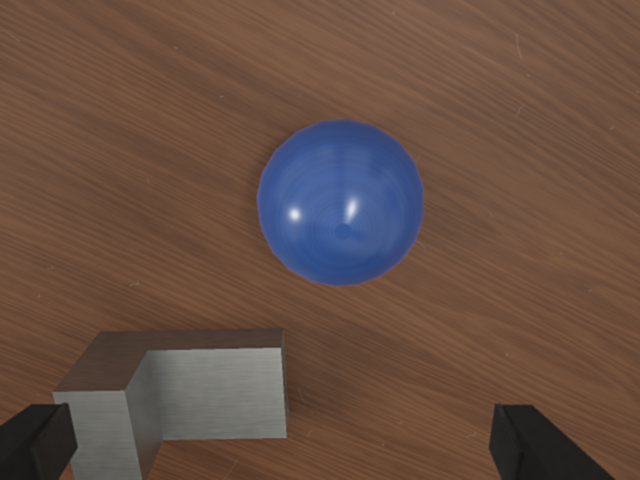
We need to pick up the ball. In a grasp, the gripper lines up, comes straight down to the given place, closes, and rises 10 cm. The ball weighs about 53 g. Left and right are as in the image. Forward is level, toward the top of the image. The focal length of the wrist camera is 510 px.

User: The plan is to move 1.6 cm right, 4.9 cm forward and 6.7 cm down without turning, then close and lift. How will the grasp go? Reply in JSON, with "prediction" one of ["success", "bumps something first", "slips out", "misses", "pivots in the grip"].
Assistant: {"prediction": "success"}
